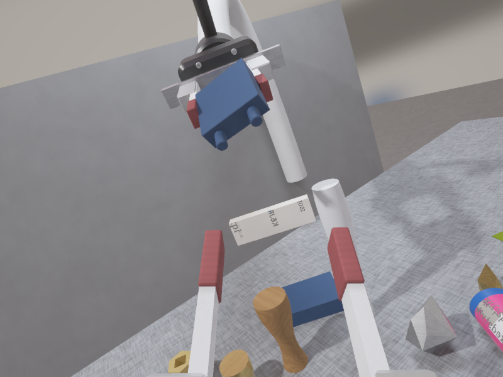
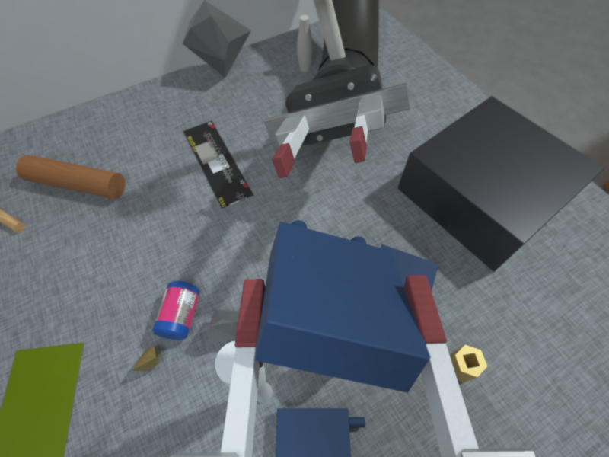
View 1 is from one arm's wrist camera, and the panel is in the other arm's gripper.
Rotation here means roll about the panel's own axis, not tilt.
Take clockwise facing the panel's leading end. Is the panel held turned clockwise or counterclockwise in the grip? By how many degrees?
Counterclockwise, 18 deg
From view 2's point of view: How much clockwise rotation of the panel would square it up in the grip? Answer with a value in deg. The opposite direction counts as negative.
-18
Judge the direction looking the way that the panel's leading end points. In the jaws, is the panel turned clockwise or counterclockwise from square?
Clockwise
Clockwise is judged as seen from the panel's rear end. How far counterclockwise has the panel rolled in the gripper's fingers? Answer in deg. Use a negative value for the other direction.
-18
